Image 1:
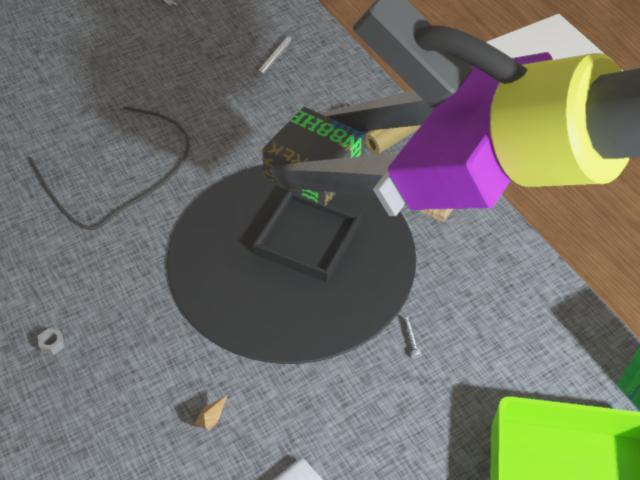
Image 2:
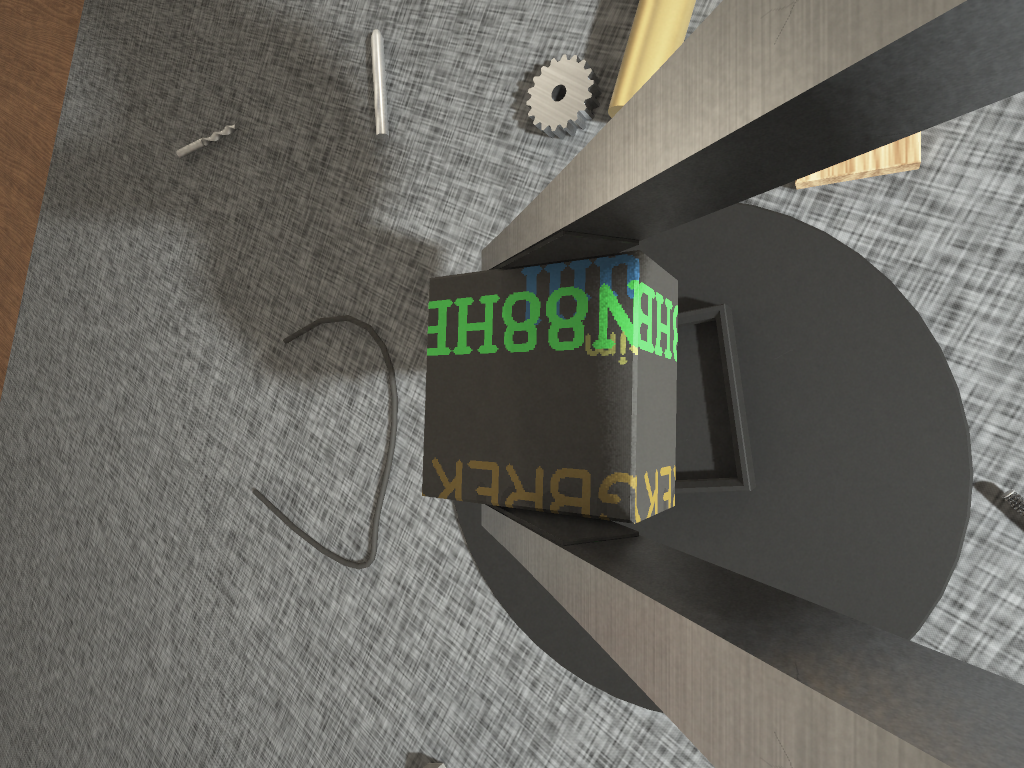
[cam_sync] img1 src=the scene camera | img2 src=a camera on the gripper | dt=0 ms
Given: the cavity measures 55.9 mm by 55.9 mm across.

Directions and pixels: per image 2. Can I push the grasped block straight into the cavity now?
No. Tilt the grasped block's back end 2.3 degrees down in the image, pivoting on its leading end. Roll it 7.6 degrees counterclockwise, as seen from its back end. Shift the grasped block 4.7 mm down in the image and 3.3 mm away from the camera. Then push it straight in.

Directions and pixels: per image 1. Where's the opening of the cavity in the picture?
(307, 229)

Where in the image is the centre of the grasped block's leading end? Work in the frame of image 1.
(313, 169)

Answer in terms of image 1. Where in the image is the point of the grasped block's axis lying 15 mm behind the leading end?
(314, 154)

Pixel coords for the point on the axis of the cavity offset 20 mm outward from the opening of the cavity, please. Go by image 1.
(307, 213)

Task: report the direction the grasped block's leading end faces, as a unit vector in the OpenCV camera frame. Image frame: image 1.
[-0.02, 0.63, 0.77]

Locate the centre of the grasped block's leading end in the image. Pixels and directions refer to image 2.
(575, 392)

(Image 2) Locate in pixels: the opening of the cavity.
(645, 406)

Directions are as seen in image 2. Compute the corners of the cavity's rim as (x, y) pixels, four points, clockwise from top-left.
(568, 344), (714, 316), (736, 480), (584, 486)

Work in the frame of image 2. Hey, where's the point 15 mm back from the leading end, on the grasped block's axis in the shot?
(548, 388)

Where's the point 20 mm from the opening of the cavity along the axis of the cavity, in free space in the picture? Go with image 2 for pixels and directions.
(626, 407)

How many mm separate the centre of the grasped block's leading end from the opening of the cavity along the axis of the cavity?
68.1 mm

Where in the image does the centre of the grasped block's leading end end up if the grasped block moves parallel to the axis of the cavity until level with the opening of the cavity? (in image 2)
(654, 393)

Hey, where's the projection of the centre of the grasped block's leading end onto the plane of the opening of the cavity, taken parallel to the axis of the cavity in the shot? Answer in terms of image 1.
(314, 227)

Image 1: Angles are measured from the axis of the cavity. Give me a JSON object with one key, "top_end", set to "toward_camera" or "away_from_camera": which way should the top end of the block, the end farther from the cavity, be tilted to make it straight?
{"top_end": "toward_camera"}

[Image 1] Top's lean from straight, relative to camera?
2.1° away from the camera.
